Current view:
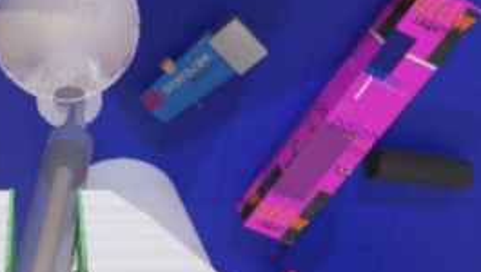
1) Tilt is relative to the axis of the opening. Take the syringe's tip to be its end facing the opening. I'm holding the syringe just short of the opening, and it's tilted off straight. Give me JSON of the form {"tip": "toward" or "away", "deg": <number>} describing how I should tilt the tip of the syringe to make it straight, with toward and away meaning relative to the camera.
{"tip": "away", "deg": 1.5}
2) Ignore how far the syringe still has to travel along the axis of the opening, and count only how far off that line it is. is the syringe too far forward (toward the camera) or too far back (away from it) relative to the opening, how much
too far back, 1 mm
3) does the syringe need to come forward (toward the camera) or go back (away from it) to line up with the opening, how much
forward, 1 mm
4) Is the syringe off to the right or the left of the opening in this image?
The right
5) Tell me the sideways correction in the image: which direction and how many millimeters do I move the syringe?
Left, 2 mm
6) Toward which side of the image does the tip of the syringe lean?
Right
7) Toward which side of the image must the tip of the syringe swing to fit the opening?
Left
